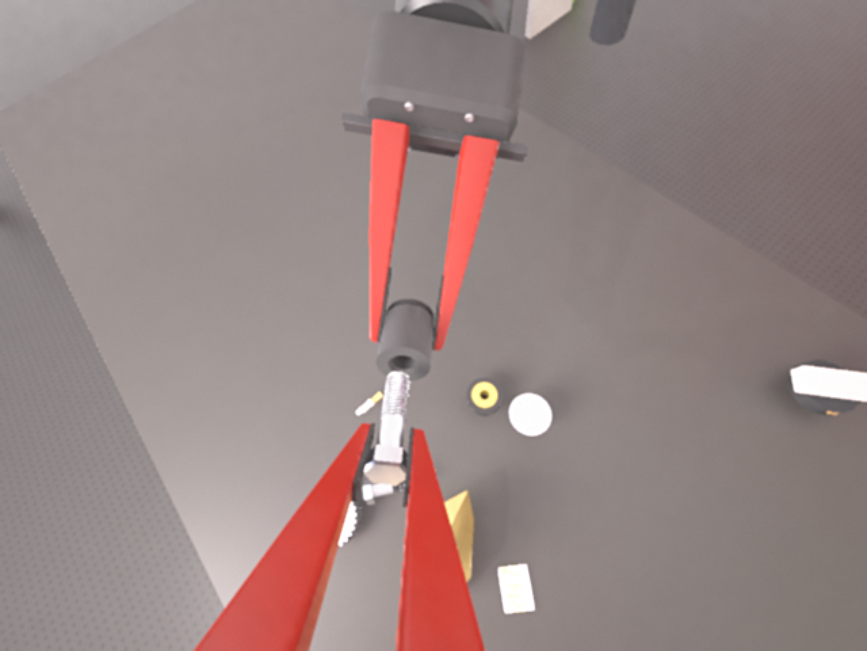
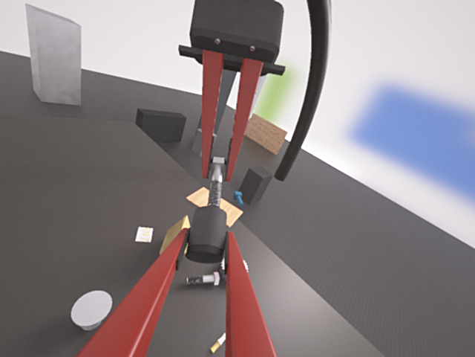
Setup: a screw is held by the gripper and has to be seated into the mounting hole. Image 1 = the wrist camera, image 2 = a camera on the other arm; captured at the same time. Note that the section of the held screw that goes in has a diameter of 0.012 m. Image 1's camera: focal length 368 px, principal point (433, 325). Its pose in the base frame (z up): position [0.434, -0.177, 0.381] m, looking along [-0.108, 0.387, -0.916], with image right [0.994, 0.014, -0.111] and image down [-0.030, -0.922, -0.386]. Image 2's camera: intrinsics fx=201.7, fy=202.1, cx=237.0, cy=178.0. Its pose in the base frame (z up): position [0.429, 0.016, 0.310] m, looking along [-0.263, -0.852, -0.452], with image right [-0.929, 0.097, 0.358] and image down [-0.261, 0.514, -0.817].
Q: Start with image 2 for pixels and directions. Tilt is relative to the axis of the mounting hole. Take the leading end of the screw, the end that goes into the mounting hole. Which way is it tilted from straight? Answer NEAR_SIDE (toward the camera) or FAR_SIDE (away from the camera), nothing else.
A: FAR_SIDE
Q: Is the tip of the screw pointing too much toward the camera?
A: No
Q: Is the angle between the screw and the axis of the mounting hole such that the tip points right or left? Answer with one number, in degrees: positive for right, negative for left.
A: 0.9
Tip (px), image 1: (398, 378)
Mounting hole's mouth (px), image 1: (403, 365)
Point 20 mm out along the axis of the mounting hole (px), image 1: (398, 397)
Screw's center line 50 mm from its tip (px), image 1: (386, 470)
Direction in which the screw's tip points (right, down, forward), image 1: [0.03, -0.66, 0.75]
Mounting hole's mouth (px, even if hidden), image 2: (210, 214)
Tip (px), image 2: (213, 207)
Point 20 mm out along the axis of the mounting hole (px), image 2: (213, 195)
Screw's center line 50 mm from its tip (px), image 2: (218, 163)
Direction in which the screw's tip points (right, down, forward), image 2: [-0.04, 0.83, -0.56]
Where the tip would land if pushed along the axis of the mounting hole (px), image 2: (212, 215)
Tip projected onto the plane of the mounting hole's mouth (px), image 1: (400, 366)
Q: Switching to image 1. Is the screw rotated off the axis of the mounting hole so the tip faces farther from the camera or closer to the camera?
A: Farther
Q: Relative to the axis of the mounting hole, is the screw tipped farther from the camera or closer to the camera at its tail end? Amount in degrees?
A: Closer, 4.3°
